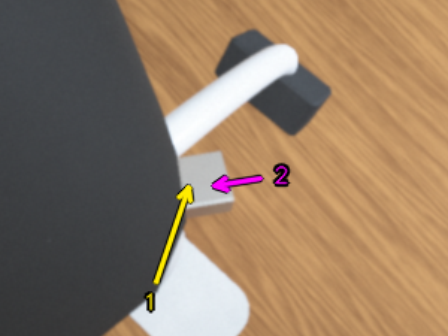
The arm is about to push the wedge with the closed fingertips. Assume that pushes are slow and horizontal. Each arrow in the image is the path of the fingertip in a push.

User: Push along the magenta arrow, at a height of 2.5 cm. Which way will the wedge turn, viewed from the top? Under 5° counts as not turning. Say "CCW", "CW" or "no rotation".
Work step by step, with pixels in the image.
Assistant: The push goes from (260, 178) to (214, 185).
In the image, it goes mostly left.
The center of mass is at (195, 190).
The push's line passes through the center of mass.
Pushing left, through the center of mass, slides it with almost no turn.
Answer: no rotation
